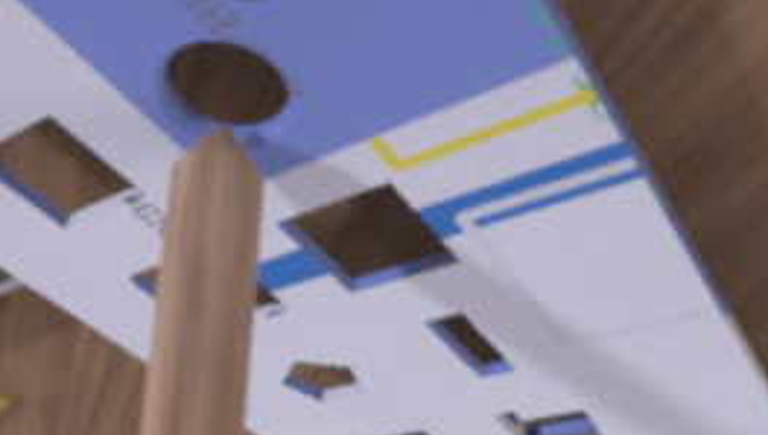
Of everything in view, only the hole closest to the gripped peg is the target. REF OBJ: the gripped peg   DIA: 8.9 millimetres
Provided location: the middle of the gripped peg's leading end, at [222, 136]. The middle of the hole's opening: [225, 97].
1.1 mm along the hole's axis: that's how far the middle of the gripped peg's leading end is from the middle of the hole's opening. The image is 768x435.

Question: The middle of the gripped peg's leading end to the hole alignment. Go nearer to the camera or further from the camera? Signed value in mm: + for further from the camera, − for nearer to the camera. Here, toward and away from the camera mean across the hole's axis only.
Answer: -3.8
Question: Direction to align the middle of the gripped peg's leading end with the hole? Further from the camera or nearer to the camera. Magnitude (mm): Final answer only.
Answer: nearer, 3.8 mm
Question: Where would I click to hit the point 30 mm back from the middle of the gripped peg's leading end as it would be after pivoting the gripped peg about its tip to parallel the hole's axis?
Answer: [170, 423]
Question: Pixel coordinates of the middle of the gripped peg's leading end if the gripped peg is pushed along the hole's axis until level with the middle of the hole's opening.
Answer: [223, 126]
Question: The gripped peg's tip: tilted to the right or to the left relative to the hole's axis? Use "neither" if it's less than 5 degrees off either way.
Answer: neither
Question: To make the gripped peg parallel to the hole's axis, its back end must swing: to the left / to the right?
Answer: left
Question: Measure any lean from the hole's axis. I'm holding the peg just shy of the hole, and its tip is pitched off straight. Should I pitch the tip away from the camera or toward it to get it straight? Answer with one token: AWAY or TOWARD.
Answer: TOWARD
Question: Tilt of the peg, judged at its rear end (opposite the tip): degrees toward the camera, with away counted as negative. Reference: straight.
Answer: 3°
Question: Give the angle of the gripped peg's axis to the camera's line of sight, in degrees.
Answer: 49 degrees
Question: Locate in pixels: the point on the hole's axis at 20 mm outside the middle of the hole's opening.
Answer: [191, 289]
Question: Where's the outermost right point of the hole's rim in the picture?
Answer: [286, 113]
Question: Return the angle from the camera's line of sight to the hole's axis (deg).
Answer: 50 degrees
